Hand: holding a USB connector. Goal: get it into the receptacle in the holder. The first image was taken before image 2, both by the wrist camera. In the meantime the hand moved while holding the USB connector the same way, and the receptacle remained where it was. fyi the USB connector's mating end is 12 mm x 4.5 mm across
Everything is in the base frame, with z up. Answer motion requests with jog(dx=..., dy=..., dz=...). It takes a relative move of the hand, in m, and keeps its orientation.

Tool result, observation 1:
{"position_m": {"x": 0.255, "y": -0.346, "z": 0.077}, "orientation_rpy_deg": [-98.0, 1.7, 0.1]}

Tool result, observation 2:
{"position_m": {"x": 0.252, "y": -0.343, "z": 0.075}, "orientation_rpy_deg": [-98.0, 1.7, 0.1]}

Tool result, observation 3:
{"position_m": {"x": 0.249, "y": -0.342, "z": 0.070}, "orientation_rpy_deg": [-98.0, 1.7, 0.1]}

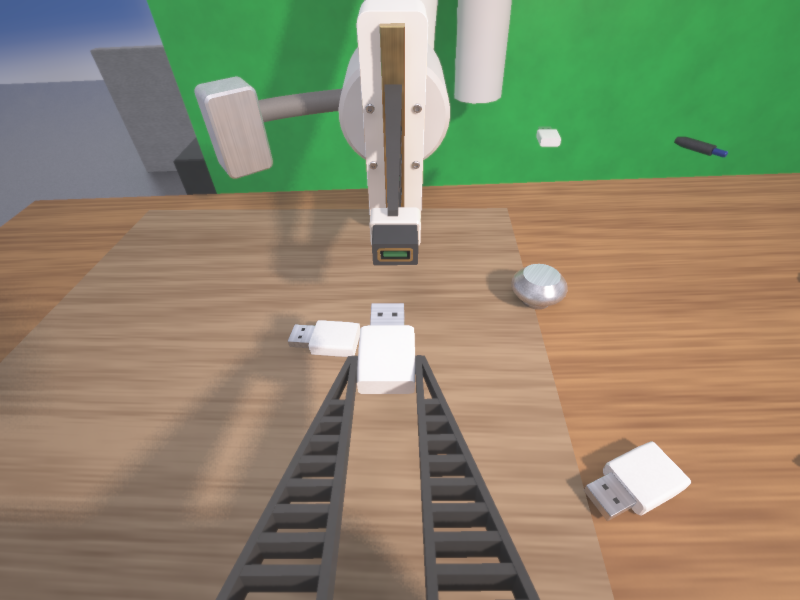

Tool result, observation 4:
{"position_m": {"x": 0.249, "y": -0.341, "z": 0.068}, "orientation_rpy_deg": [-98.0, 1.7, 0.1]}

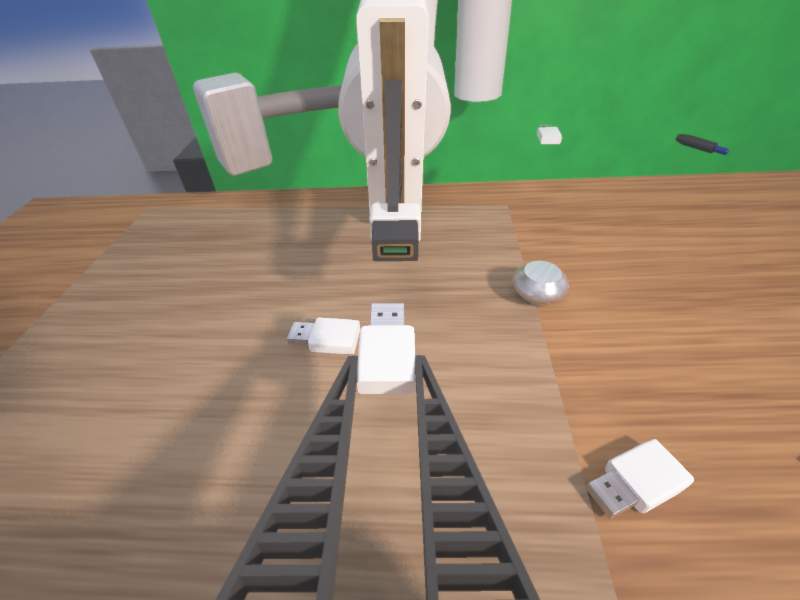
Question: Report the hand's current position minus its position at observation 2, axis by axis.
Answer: {"x": -0.003, "y": 0.002, "z": -0.007}
